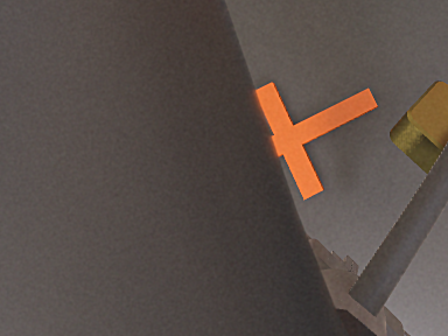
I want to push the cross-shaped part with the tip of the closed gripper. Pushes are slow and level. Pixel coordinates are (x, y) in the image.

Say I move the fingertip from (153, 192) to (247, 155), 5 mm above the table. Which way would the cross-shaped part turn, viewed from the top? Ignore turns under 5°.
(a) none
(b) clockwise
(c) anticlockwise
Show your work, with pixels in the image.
In the image, it goes mostly right.
The center of mass is at (288, 139).
The push's line passes through the center of mass.
Pushing right, through the center of mass, slides it with almost no turn.
Answer: a
